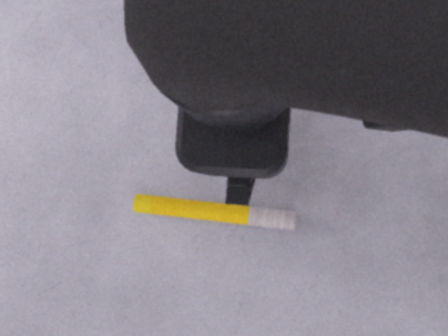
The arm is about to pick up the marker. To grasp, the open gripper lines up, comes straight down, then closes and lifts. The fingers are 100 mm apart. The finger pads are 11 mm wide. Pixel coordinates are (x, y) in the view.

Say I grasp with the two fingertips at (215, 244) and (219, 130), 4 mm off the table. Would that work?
Yes
